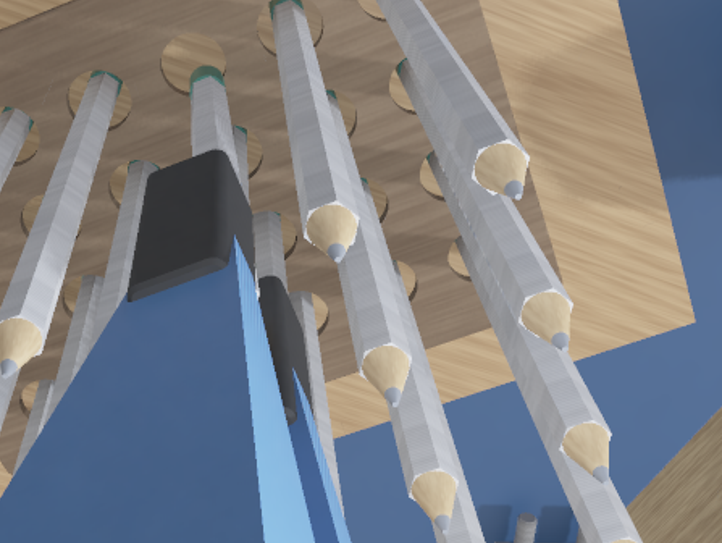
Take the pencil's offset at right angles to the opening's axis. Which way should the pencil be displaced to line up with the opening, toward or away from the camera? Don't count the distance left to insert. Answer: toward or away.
toward
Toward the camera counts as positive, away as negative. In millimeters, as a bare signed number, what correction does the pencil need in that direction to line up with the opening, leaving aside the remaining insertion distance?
3.4
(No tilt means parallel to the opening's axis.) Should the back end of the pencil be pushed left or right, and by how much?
Left, 2°
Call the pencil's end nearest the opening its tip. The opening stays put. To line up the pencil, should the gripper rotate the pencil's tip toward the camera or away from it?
Rotate the tip 6° toward the camera.
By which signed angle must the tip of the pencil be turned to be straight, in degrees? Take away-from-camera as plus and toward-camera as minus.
-6°
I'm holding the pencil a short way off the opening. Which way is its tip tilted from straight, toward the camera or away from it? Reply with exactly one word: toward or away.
away
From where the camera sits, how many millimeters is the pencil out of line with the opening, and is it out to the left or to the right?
3.3 mm, to the right
